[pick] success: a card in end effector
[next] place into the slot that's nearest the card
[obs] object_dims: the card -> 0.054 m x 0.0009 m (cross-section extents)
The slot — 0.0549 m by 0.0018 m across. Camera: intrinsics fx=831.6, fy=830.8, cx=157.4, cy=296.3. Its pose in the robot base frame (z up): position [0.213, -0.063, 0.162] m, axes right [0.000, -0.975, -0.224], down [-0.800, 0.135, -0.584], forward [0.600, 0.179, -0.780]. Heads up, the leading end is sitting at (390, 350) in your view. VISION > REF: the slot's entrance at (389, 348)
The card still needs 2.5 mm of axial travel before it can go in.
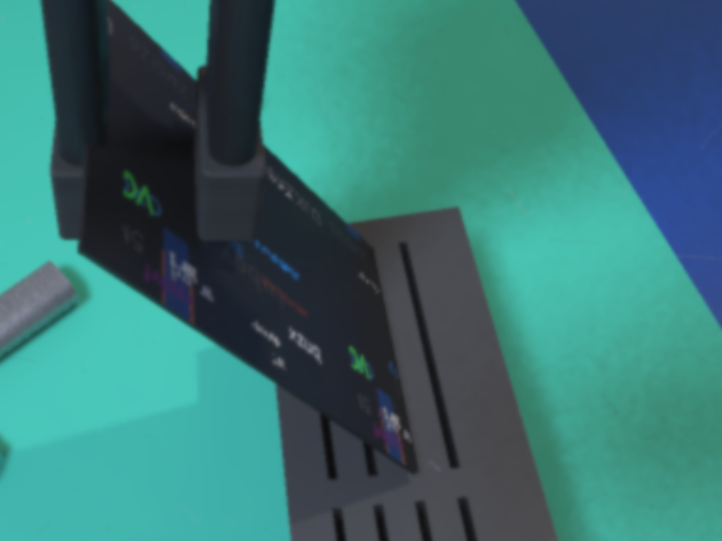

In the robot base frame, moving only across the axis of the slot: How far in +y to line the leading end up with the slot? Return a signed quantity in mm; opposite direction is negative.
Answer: 0

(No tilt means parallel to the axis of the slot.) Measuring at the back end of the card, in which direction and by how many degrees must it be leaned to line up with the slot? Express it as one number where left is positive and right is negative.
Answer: -28°

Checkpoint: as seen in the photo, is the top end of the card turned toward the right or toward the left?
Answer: left

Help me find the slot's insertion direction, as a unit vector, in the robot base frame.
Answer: [0.00, 0.00, -1.00]

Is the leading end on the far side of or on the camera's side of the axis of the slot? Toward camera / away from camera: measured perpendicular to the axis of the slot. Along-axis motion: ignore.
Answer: Camera's side

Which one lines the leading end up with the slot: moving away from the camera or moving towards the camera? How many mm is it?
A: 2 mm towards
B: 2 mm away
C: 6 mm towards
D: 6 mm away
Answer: B
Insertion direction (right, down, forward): [0.22, 0.58, 0.78]
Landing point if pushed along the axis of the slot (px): (390, 356)
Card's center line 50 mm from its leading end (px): (242, 228)
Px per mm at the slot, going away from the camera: 4.1

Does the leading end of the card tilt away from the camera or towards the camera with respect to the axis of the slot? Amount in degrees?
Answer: Away, 5°

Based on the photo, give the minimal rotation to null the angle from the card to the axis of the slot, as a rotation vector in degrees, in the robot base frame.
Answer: [28, 1, 0]

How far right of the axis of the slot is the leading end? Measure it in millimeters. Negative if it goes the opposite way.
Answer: 0
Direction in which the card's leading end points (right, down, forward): [0.66, 0.44, 0.61]

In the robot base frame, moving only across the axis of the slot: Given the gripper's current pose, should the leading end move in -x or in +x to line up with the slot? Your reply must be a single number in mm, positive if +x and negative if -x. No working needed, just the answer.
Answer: 2
